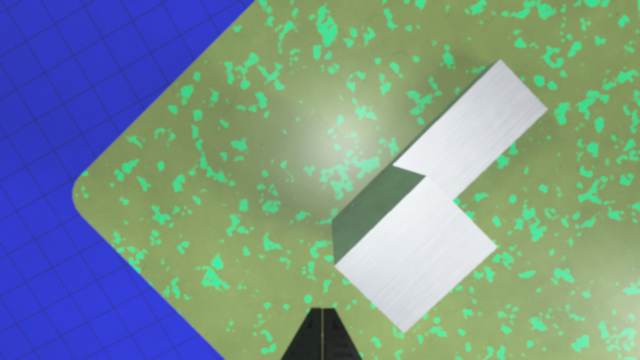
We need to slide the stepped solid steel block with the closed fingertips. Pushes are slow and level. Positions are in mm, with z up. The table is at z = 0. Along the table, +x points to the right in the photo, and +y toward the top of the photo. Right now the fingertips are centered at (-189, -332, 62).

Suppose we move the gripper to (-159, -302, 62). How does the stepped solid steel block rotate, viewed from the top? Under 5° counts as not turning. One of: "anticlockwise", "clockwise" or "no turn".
no turn
